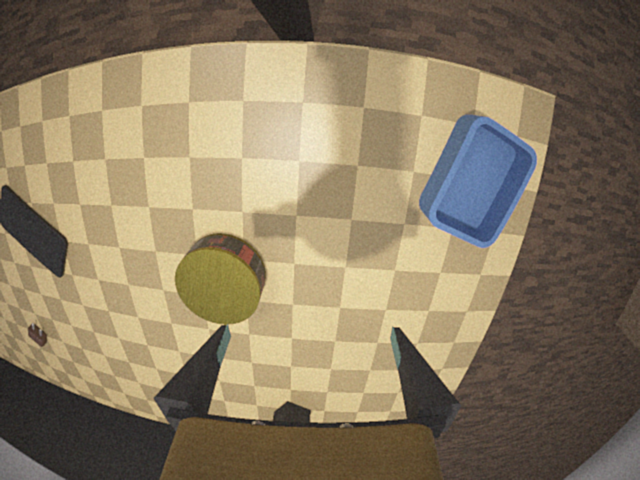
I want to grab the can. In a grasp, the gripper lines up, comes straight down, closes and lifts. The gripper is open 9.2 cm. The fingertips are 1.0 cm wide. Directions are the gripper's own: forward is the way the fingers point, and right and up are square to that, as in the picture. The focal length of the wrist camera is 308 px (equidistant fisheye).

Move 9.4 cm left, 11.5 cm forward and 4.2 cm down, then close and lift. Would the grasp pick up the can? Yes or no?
Yes

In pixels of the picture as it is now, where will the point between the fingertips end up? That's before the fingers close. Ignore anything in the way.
(219, 282)
